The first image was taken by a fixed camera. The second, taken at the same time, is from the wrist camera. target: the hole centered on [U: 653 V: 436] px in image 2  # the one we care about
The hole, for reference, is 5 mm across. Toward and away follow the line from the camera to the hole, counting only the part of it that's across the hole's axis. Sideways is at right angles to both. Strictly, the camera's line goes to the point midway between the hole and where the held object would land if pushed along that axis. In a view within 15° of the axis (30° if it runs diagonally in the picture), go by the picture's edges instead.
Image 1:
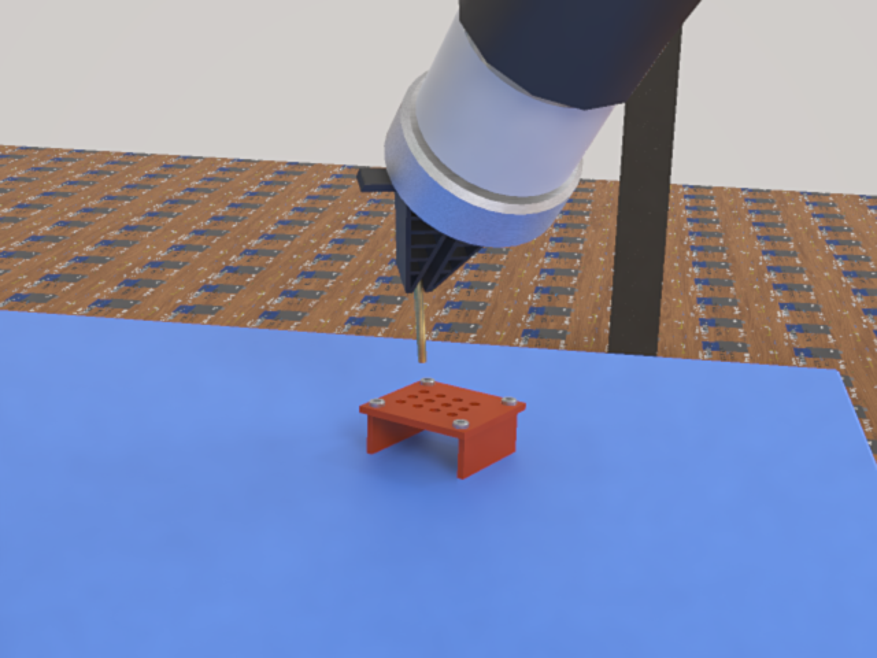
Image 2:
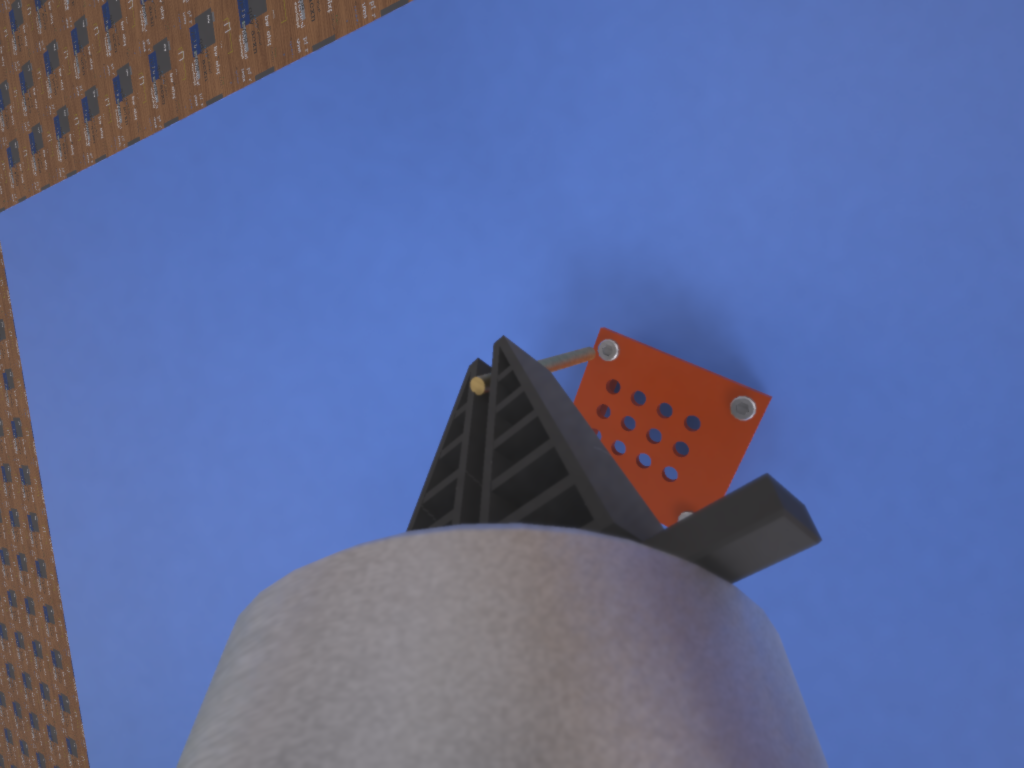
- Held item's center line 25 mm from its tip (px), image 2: (546, 365)
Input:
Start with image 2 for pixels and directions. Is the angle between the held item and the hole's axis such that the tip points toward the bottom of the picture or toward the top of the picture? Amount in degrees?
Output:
1.2° up
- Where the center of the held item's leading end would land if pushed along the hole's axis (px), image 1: (421, 383)
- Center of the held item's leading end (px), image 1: (422, 361)
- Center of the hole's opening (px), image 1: (446, 405)
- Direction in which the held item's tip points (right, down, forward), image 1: [0.05, 0.95, 0.31]
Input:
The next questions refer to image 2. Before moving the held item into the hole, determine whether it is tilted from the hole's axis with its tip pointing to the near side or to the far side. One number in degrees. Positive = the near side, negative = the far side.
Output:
5.4
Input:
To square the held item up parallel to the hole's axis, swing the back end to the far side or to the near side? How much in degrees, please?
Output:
5.4° to the near side
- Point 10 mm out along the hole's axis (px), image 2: (643, 443)
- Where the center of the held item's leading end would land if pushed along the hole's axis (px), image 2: (602, 350)
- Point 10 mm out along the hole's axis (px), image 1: (447, 383)
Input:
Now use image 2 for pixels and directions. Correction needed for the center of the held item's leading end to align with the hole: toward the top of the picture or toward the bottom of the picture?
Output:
Down
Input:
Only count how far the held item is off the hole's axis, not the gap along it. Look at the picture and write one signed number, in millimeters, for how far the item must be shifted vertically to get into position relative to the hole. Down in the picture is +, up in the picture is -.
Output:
+31.1 mm
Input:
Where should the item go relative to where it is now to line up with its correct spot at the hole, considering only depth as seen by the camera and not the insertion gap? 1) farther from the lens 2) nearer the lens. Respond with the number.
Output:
2
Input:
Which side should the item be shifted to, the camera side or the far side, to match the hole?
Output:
The camera side, 4.6 mm.
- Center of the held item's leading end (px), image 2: (589, 353)
